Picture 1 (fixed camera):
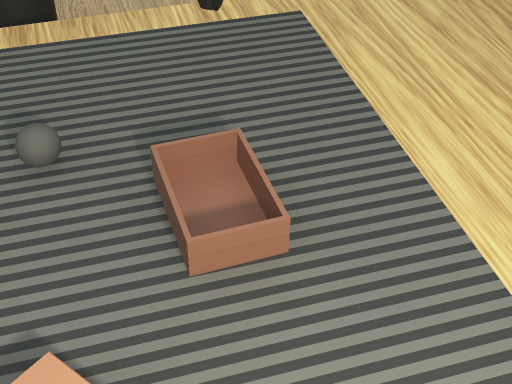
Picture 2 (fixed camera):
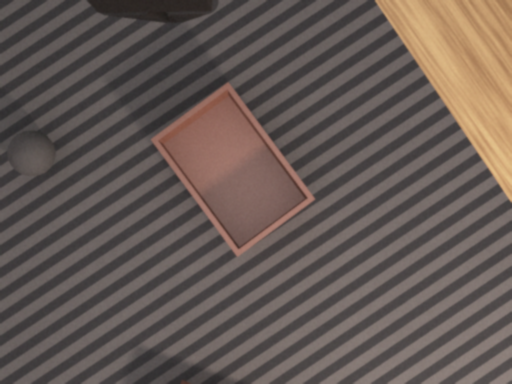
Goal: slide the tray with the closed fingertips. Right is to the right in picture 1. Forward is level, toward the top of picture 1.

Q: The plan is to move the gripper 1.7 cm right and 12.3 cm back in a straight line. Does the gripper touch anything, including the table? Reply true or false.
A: false
